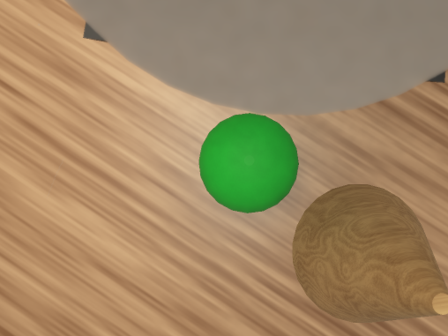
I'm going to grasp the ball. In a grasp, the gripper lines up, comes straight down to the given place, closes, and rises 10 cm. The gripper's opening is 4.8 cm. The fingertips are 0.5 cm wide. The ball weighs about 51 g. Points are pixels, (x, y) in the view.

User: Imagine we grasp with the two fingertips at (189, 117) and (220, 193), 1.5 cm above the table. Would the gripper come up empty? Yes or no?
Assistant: Yes
